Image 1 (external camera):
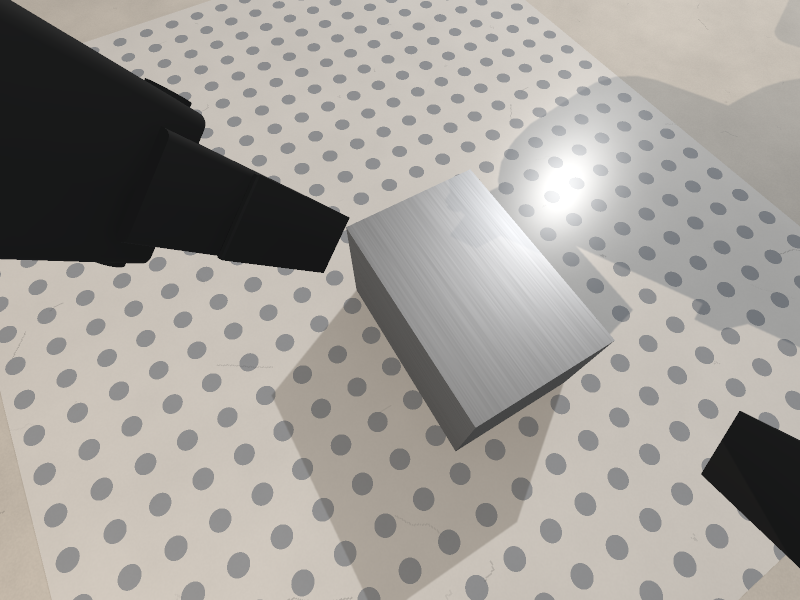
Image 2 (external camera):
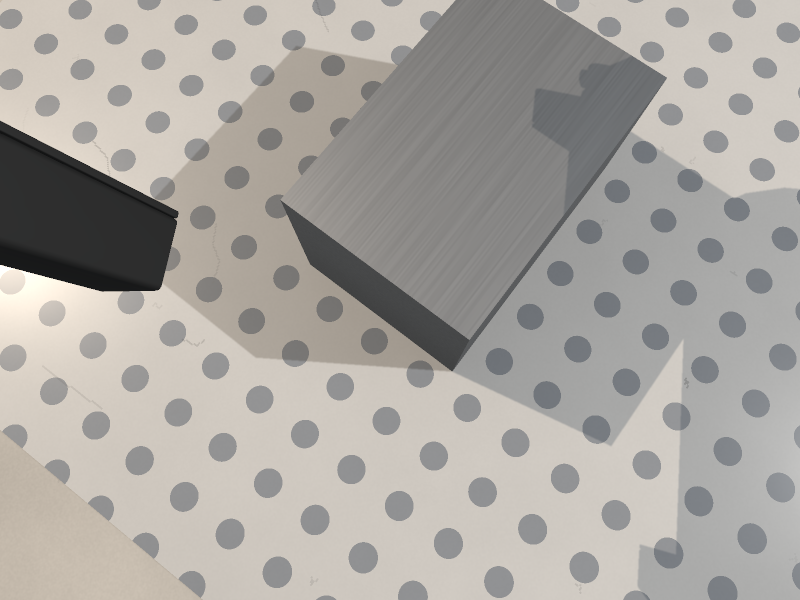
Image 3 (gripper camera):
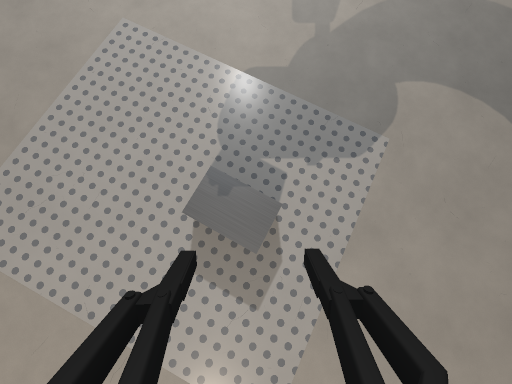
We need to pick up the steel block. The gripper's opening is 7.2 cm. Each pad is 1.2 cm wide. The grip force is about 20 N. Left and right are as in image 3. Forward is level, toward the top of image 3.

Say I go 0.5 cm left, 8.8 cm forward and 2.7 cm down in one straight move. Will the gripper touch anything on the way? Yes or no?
No
